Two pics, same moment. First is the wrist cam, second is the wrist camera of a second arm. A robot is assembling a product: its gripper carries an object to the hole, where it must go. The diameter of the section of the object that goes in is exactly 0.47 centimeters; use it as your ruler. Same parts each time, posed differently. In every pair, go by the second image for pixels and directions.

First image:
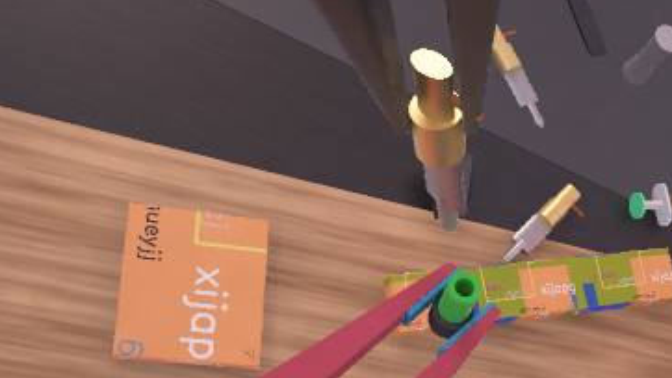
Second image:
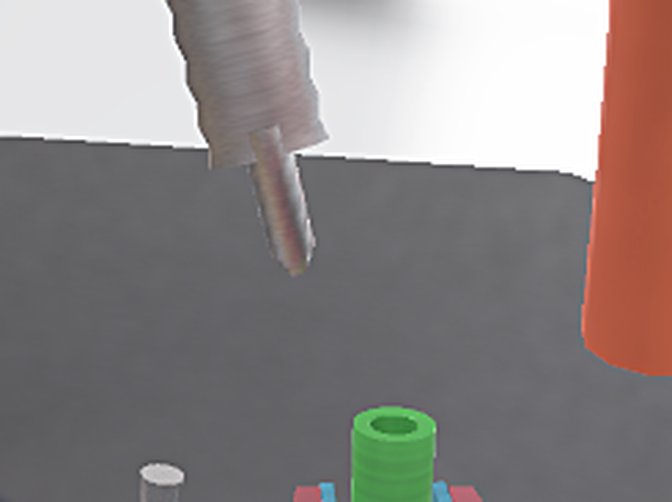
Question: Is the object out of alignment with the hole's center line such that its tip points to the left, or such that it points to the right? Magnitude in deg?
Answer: 13 degrees right
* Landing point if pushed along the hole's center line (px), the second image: (296, 422)
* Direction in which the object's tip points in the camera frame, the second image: [0.23, 0.86, 0.45]

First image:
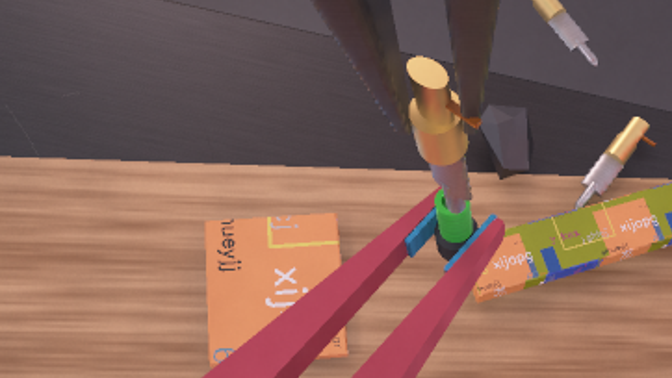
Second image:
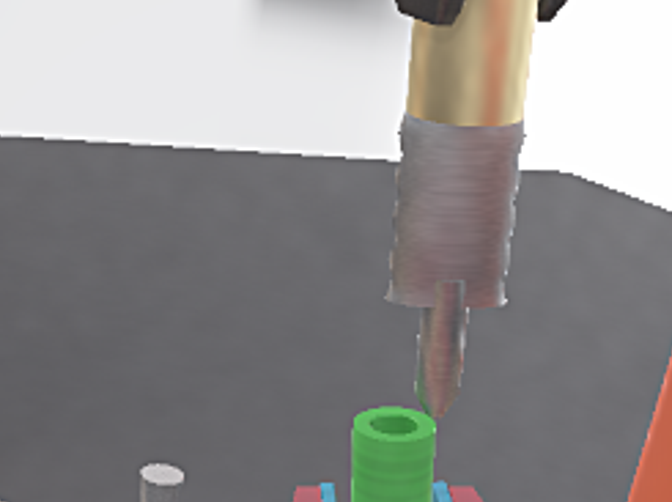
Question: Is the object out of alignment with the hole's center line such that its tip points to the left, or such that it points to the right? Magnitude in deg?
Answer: 2 degrees left
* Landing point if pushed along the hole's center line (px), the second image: (433, 433)
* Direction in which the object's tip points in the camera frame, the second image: [-0.03, 0.91, 0.42]

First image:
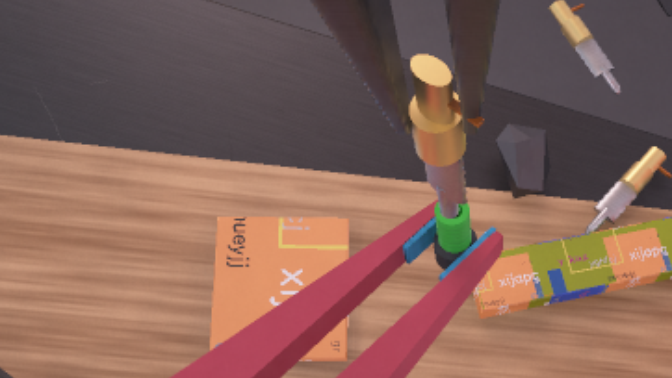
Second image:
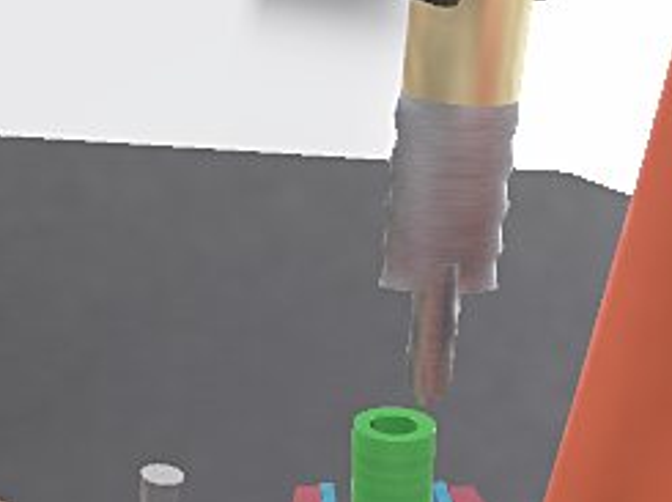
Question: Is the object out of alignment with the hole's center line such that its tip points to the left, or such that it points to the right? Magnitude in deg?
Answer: 3 degrees left
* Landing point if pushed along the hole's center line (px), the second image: (423, 435)
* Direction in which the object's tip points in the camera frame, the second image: [-0.05, 0.92, 0.40]
